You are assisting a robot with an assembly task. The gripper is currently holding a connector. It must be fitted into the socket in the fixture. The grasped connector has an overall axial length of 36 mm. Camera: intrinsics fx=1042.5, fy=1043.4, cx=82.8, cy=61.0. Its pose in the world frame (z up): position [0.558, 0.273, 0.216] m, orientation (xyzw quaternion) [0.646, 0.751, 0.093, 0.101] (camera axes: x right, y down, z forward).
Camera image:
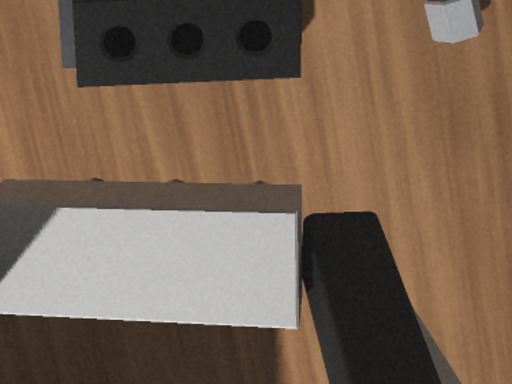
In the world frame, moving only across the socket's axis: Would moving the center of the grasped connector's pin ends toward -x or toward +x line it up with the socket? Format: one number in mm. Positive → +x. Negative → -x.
-13.8

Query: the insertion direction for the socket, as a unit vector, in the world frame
[0.00, 0.00, -1.00]

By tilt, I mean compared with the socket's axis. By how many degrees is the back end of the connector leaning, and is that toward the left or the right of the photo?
9°, toward the left.

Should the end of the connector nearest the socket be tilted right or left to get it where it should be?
left

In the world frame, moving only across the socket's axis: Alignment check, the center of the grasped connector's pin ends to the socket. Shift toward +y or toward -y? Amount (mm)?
+y, 1.8 mm

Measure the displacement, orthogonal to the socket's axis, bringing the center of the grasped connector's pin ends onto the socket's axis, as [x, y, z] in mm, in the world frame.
[-13.8, 1.8, 0.0]

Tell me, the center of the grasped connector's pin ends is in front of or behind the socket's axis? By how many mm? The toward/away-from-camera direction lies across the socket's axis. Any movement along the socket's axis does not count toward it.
Behind, 12.4 mm

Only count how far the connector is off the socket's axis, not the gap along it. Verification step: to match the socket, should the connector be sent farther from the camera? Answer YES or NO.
NO

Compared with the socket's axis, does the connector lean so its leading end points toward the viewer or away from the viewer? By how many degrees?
Away, 13°

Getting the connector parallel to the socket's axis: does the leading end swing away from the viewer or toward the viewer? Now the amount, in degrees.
Toward, 13°

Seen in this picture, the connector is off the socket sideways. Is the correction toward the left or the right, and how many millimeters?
Toward the right, 6.4 mm

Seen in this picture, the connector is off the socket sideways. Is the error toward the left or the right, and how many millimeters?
Toward the left, 6.4 mm
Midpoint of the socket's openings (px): (187, 40)
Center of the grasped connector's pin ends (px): (176, 195)
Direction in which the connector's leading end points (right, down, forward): [0.23, -0.09, 0.97]

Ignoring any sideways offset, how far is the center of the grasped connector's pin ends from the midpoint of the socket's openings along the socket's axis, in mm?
Hard to tell from nearly end-on: roughly 23 to 42 mm. A side view would help.
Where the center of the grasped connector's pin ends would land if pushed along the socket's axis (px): (164, 112)
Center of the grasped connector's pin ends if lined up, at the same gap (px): (205, 107)
